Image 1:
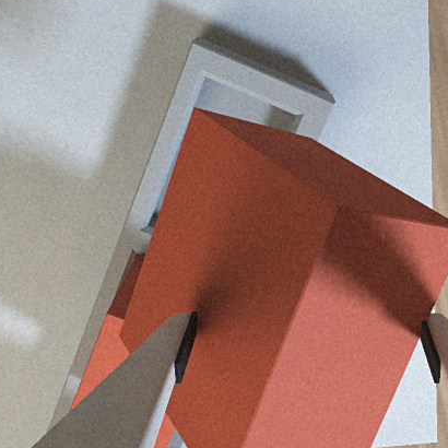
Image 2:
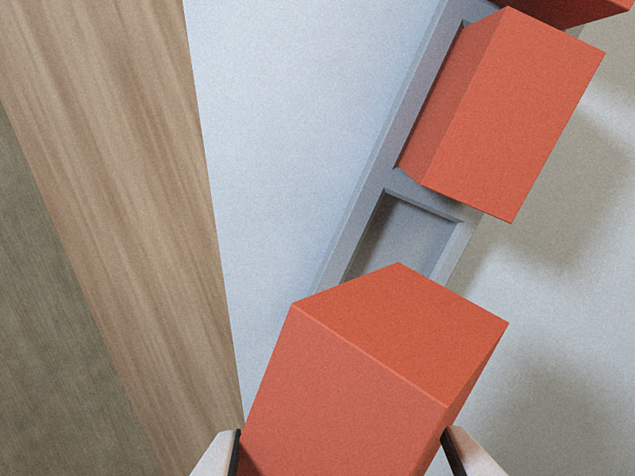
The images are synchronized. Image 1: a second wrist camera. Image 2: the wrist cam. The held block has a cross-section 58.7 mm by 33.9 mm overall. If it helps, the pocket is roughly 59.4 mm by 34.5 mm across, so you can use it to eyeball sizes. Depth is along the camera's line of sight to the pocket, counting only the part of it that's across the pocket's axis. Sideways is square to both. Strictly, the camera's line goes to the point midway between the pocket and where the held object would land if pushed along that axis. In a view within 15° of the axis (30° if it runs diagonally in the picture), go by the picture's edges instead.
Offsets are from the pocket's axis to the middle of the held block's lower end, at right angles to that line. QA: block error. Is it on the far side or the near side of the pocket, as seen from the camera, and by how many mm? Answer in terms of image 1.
Near side, 7 mm
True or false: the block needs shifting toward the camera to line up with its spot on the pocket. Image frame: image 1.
False
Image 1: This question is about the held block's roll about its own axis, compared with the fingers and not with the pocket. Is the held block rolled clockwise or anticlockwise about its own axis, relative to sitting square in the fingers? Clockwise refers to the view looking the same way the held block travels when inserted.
clockwise
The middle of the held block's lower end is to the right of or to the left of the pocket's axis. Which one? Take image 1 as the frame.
right
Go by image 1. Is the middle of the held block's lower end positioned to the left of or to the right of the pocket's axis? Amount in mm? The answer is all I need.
right, 4 mm
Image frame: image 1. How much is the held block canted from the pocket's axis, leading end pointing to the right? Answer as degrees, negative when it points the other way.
-31
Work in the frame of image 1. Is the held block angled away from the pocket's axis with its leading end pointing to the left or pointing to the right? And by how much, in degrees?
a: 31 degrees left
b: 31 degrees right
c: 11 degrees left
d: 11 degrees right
a
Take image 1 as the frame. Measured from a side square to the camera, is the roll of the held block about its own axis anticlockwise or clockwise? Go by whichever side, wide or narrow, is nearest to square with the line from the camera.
anticlockwise
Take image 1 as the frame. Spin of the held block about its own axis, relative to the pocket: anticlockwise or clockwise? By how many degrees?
anticlockwise, 2 degrees
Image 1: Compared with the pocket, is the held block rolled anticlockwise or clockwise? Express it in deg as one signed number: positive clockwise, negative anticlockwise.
-2
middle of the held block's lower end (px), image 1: (216, 234)
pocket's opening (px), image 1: (219, 173)
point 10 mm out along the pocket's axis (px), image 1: (217, 181)
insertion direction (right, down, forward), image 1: [-0.04, -0.32, 0.95]
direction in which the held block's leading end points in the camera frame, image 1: [-0.53, -0.40, 0.75]
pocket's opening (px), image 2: (392, 269)
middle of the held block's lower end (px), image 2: (408, 375)
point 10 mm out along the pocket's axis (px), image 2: (396, 277)
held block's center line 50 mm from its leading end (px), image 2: (324, 456)
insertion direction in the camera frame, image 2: [0.02, -0.27, 0.96]
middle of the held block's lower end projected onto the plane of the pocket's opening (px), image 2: (379, 282)
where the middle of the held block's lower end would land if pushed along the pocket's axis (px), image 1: (236, 156)
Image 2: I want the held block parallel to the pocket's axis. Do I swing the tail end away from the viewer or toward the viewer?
away
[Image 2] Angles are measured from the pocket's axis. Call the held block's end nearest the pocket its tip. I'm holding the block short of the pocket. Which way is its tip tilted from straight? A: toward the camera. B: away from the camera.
B
